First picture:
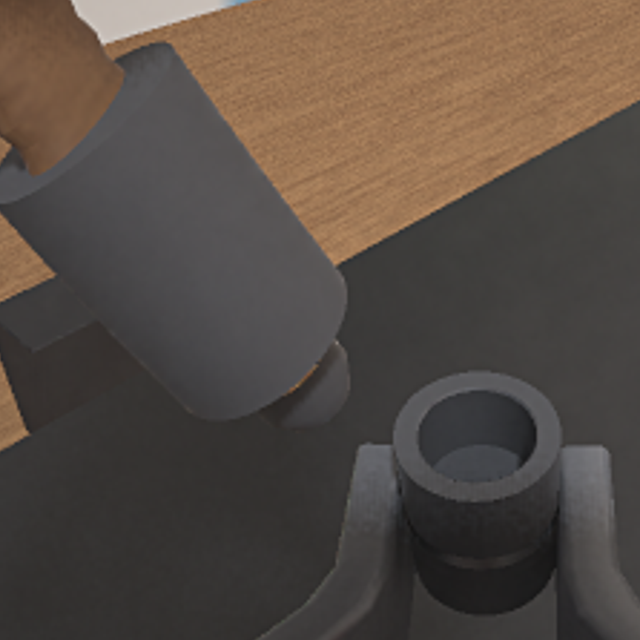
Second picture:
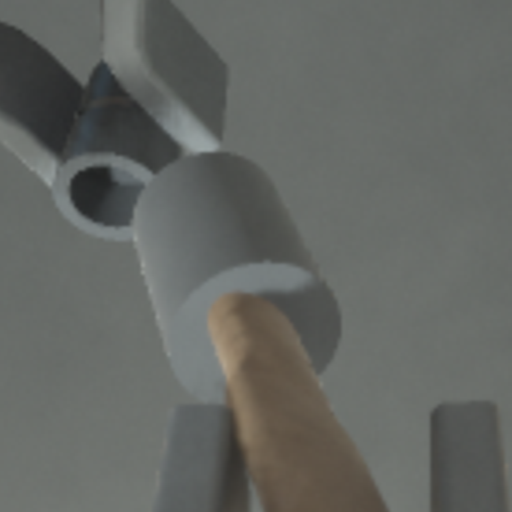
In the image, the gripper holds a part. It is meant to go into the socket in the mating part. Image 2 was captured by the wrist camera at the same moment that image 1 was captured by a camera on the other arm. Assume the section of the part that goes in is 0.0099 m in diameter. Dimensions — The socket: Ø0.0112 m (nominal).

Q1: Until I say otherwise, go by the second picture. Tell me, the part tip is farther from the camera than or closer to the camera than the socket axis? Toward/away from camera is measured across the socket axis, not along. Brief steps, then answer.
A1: The second picture: tip at [193, 185], socket at [109, 198]
The first picture: tip at [315, 397], socket at [477, 433]
Let g be the gap along the axis, d the offset away from the second picture's camera, and s the offset to the right in the second picture
s ≈ 10.1 mm
In the second picture it looks -4.5 mm out along the axis: 0.71 g + 0.71 d - 0.03 s = -4.5
In the first picture it looks -14.6 mm across the axis (right is positive): 0.78 d - 0.63 s = -14.6
Solving: g = 4.6 mm, d = -10.6 mm
So: closer
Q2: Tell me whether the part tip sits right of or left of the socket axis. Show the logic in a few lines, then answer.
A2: Tip at [193, 185], socket at [109, 198]
Gap along the axis ≈ 4.7 mm
Pushed straight in, it lands at [199, 160]
Its miss has a component of 77.4 px right
Scale that way ≈ 7.68 px/mm
Offset = 77.4 / 7.68 = 10.1 mm
So: right
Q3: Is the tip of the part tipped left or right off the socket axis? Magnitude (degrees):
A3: left, 15 deg
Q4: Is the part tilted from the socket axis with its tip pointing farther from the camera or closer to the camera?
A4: farther
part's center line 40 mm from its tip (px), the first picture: [28, 54]
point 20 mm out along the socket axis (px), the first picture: [467, 273]
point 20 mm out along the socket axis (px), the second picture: [78, 310]
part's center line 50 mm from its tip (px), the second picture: [298, 439]
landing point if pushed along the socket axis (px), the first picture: [323, 430]
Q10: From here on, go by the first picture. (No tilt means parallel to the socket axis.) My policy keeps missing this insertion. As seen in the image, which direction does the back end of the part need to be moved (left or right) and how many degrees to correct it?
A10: Right, 24 degrees
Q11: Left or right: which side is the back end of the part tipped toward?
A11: Left
